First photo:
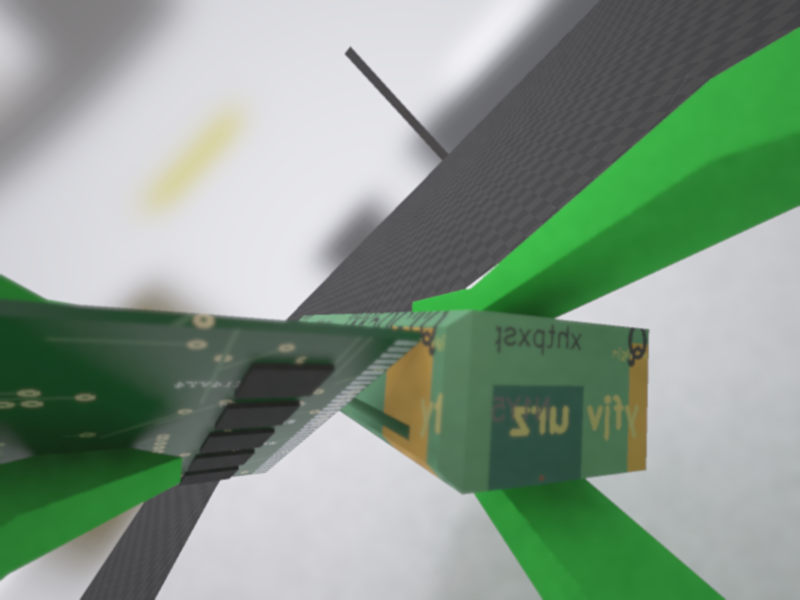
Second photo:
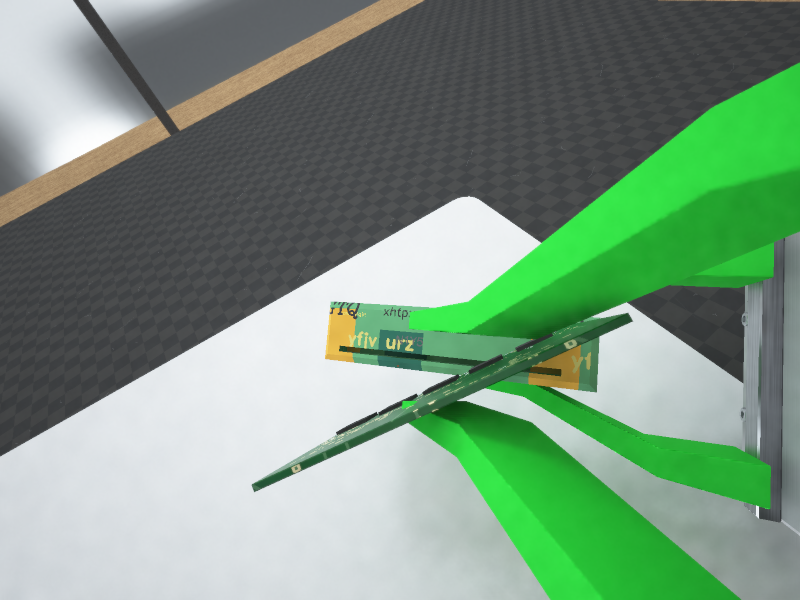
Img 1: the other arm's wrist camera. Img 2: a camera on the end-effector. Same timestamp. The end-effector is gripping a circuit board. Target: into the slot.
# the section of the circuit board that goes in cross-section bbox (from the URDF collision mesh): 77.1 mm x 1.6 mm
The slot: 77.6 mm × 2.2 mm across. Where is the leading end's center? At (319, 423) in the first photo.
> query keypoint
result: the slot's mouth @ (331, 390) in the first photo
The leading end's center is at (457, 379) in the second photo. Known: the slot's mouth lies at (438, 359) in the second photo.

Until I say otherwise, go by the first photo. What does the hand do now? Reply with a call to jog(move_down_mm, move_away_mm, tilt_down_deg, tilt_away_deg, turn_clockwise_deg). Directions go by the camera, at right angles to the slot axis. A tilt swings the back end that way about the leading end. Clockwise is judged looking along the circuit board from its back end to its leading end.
jog(-6.9, 6.7, -2, 7, 31)

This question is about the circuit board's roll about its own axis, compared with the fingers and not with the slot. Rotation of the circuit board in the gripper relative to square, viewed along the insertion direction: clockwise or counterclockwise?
Counterclockwise

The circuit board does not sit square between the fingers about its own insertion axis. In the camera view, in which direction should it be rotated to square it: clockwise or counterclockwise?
Clockwise
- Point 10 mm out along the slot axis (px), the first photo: (287, 390)
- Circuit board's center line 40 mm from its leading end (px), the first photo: (71, 440)
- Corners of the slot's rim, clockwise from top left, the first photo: (297, 367), (406, 424), (405, 439), (297, 374)
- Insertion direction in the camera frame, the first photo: [0.90, 0.10, 0.43]
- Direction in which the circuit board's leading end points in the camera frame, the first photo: [0.83, 0.10, 0.55]
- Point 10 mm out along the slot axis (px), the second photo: (430, 360)
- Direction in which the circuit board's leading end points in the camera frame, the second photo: [0.24, 0.09, 0.97]
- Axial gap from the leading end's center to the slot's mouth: 4.5 mm
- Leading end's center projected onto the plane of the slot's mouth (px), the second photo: (460, 378)
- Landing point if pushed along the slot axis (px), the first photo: (340, 422)

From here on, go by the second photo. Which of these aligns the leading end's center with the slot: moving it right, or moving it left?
Left

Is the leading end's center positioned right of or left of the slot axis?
Right

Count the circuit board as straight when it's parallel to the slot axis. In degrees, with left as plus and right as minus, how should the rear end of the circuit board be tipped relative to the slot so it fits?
+7°

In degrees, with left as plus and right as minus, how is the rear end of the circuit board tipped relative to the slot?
-7°
